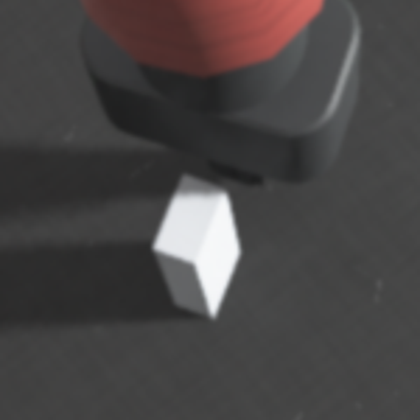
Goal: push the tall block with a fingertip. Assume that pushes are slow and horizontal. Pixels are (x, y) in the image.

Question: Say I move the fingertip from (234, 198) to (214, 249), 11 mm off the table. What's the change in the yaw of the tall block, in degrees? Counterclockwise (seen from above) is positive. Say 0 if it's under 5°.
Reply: 0
